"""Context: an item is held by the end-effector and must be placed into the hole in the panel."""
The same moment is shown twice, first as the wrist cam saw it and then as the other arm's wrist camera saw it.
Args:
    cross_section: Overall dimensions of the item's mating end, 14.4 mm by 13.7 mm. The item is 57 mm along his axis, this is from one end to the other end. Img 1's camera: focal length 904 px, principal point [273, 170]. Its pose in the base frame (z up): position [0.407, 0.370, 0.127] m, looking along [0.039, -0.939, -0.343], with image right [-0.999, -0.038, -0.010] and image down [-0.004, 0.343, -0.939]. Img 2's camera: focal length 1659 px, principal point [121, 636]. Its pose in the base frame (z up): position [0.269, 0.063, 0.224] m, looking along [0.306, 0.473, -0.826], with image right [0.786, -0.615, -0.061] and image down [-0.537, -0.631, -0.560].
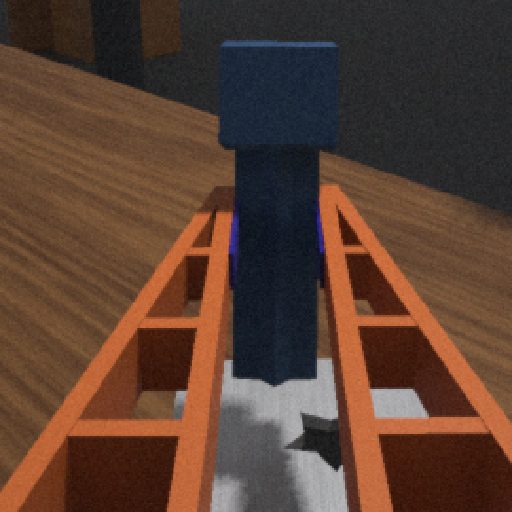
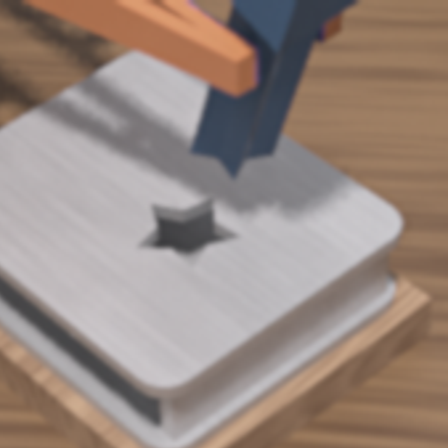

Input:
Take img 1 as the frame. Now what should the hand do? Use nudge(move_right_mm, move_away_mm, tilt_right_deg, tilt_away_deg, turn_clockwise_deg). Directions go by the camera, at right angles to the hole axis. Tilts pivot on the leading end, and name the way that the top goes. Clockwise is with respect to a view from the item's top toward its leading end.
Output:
nudge(10.2, 0.3, -1, -19, -1)
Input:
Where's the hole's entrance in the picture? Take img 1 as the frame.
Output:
[332, 437]
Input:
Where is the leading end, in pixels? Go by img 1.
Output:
[274, 375]
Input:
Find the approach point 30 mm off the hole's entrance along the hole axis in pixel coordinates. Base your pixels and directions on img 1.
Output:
[334, 286]
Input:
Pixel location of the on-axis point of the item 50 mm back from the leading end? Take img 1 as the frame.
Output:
[278, 86]
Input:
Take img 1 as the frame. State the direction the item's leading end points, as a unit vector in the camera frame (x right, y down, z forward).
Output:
[-0.01, 1.00, 0.02]
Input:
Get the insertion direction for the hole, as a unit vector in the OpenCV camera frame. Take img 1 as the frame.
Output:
[0.01, 0.94, 0.34]
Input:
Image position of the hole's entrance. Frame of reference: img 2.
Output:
[186, 230]
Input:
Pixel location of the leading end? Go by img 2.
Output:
[230, 142]
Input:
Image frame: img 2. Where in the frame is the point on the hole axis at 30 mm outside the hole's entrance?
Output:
[181, 84]
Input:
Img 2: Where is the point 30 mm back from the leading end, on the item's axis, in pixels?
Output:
[268, 22]
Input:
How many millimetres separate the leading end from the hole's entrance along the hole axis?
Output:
12.9 mm
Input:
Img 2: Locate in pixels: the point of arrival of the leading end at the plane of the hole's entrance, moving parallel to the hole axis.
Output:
[230, 202]
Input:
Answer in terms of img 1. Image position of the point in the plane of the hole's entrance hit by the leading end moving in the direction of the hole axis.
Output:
[275, 437]
